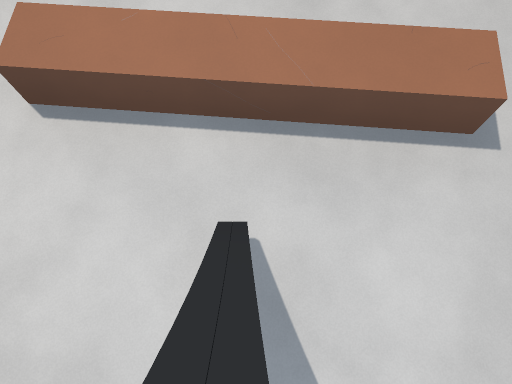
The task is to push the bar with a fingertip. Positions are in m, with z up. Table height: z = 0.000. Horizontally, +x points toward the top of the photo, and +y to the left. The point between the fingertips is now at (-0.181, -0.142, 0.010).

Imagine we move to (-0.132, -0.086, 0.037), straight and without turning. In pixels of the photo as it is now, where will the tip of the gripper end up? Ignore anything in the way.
(85, 86)

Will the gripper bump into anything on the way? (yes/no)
no

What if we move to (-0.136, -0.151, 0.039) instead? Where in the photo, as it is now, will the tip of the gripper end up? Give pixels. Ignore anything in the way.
(253, 93)

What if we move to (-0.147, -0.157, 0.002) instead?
(267, 159)

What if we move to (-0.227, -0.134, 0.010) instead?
(207, 348)
